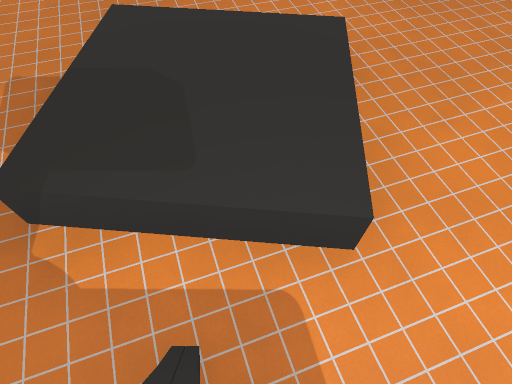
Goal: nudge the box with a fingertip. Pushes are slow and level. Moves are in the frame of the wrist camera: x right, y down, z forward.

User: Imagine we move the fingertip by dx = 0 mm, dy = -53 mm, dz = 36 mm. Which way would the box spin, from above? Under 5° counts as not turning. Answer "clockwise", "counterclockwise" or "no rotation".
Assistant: no rotation
